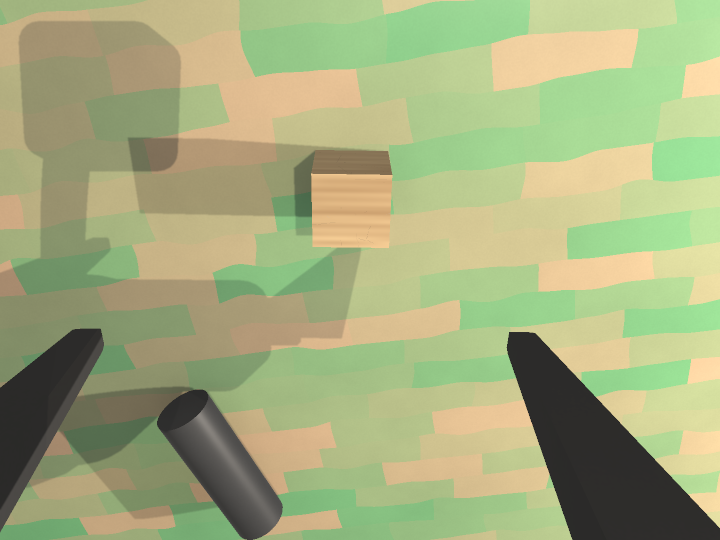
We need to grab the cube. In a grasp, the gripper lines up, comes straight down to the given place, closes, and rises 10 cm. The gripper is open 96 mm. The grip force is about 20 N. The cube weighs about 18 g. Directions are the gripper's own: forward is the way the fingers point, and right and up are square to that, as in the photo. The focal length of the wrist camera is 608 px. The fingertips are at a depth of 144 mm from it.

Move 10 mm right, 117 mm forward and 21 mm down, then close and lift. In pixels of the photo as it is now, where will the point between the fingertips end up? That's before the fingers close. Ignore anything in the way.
(350, 223)

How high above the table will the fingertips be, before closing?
18 mm

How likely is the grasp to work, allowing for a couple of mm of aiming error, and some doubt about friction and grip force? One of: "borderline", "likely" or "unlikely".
likely

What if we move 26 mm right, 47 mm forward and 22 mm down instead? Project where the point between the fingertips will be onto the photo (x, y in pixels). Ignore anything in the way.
(398, 311)

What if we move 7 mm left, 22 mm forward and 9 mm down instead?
(286, 319)
